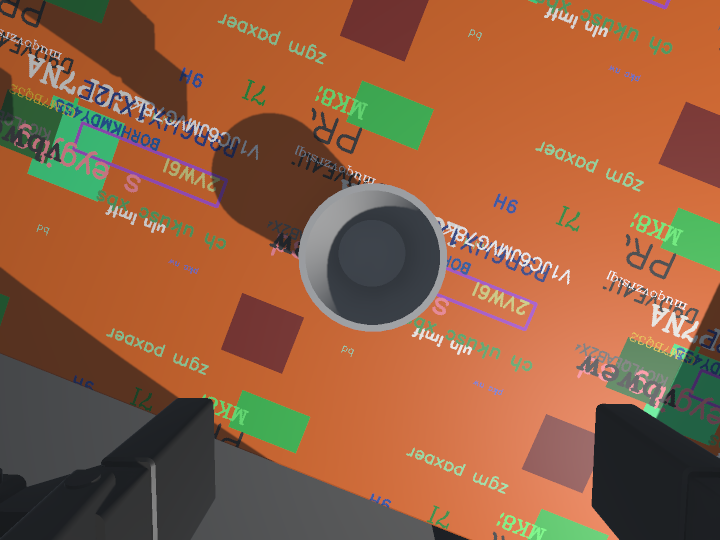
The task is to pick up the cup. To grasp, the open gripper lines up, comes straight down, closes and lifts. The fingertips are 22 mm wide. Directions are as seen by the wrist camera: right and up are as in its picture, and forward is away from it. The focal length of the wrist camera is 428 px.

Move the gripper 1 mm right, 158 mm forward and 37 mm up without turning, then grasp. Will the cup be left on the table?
No.
